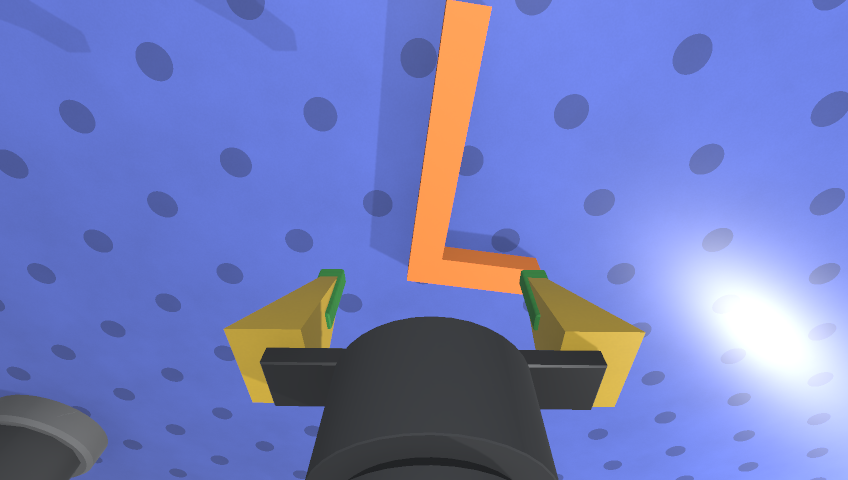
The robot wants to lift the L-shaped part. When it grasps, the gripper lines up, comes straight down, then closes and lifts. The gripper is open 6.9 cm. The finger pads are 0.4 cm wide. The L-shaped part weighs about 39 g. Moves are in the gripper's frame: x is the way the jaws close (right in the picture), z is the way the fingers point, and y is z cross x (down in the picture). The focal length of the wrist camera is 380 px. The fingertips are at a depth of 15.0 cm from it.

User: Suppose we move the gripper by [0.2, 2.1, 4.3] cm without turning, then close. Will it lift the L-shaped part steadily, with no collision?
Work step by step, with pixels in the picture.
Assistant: Open fingertips: [370, 257] and [503, 258]
Their height above the table: 1.9 cm
Way in: clear.
Between the pads: nothing. They close 0.5 cm short of it.
Answer: No.

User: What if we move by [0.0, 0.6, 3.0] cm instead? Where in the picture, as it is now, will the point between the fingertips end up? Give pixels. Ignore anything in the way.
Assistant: [432, 246]

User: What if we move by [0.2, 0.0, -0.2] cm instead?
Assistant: [438, 278]

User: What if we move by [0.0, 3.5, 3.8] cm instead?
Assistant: [432, 284]

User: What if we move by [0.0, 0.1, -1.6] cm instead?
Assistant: [432, 304]

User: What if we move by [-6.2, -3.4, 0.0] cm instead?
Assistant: [255, 197]

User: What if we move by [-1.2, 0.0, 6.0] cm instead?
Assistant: [409, 207]

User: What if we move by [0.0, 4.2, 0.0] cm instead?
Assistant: [431, 350]

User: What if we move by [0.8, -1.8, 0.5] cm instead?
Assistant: [454, 229]
